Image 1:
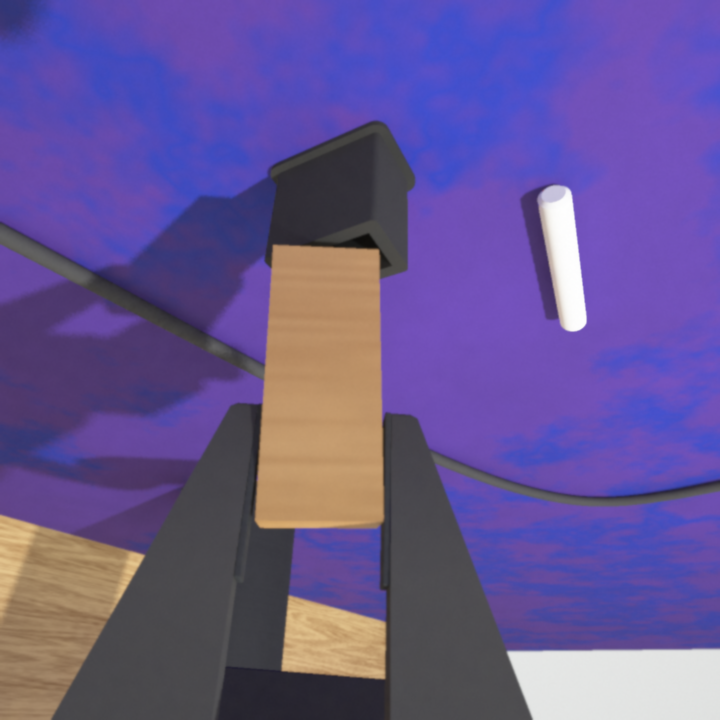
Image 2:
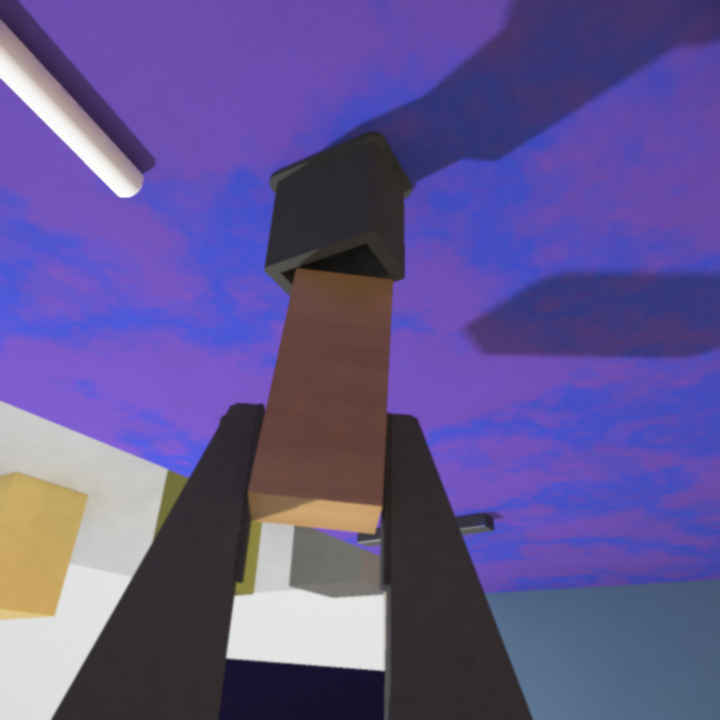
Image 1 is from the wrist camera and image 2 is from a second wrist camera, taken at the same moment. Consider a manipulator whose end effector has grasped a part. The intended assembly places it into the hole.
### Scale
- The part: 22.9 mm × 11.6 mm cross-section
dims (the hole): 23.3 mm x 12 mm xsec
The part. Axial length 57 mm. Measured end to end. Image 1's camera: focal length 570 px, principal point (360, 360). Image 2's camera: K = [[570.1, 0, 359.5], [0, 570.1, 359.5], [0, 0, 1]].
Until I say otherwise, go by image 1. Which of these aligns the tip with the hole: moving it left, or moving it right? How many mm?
2.4 mm right
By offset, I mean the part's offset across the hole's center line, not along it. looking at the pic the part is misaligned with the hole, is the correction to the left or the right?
to the right
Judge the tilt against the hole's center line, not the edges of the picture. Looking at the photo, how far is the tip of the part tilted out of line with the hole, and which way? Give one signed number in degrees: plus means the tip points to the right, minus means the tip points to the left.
-3°
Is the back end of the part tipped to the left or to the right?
right
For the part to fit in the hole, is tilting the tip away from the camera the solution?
Yes
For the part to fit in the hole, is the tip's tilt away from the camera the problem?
No
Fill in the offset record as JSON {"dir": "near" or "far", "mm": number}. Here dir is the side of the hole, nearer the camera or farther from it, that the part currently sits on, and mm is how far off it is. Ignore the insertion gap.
{"dir": "near", "mm": 3.6}
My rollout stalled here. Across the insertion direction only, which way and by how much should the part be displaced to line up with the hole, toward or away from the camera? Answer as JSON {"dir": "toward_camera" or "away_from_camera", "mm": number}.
{"dir": "away_from_camera", "mm": 3.6}
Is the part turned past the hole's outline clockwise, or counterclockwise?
clockwise
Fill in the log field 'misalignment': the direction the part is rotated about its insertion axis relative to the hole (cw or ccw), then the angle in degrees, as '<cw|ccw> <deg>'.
cw 33
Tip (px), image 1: (325, 261)
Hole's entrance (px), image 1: (336, 264)
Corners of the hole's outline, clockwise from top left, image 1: (280, 263), (368, 232), (392, 265), (307, 292)
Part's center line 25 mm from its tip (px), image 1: (323, 364)
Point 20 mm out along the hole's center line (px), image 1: (330, 335)
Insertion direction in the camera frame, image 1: [0.04, -0.85, 0.52]
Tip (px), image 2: (343, 292)
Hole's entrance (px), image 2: (334, 273)
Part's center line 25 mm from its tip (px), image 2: (332, 372)
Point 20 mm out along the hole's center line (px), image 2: (329, 344)
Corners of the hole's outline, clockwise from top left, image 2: (280, 272), (366, 243), (389, 274), (306, 299)
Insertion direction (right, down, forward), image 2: [0.03, -0.86, 0.51]
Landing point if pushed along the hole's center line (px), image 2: (343, 283)
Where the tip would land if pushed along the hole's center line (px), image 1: (326, 253)
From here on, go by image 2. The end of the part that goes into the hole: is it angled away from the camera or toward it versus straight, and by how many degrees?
Away from the camera, 9°
